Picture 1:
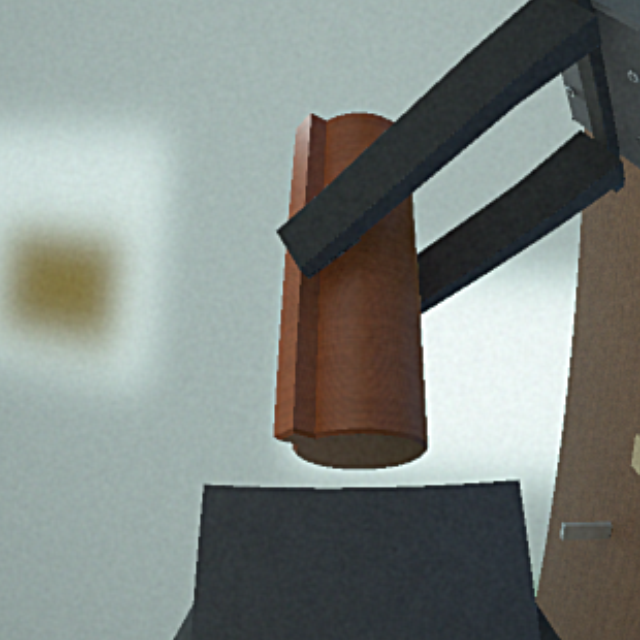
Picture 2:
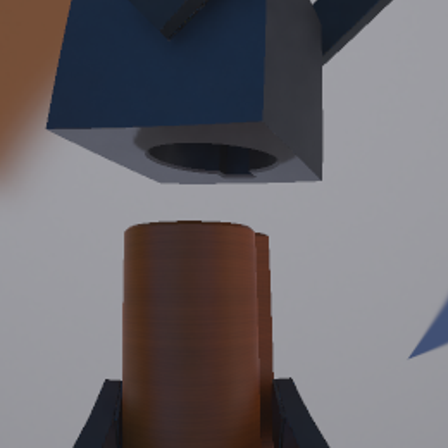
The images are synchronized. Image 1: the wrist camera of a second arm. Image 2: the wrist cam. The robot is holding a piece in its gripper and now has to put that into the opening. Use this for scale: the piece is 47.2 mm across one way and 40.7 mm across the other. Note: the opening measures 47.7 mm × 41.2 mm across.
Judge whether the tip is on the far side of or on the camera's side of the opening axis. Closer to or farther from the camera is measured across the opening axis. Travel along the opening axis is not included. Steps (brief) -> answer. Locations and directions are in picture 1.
Picture 1: tip at x=360, y=453, opening at x=363, y=519
Picture 2: tip at x=189, y=230, opening at x=212, y=160
Let g be the gap along the axis, d the offset away from picture 1's camera, and s the offset to the right in picture 1
s ≈ -0.5 mm
In picture 1 it looks 20.2 mm out along the axis: 0.96 g - 0.28 d = 20.2
In picture 2 it looks -5.4 mm across the axis (right is positive): -0.93 d - 0.38 s = -5.4
Solving: g = 22.8 mm, d = 6.0 mm
=> Far side
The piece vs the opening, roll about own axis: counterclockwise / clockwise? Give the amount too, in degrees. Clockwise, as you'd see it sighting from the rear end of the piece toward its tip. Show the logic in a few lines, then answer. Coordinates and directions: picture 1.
Across its tip, its midline runs from x=296, y=439 to x=416, y=464
Matched to the opening, that would run from x=285, y=452 to x=435, y=452
So it's rolled about 37° counterclockwise
=> 37° counterclockwise
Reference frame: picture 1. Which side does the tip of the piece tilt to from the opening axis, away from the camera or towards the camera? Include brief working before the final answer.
Tip at x=360, y=453
50 mm back along its center line: x=359, y=309
If it were straight, that would be at x=357, y=317
The difference has a component of 8.2 px towards the camera
At about 1.67 px/mm, that's 8.2 / 1.67 = 4.9 mm
Its rear end leans asin(4.9 / 50) = 6° that way, so its tip points away from the camera
=> Away
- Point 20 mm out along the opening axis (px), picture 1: x=361, y=454
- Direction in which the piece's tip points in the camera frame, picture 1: [0.01, 0.76, -0.65]
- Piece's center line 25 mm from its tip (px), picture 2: x=190, y=308
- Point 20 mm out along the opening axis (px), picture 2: x=207, y=222
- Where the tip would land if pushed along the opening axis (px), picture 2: x=195, y=161
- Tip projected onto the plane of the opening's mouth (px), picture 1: x=361, y=525
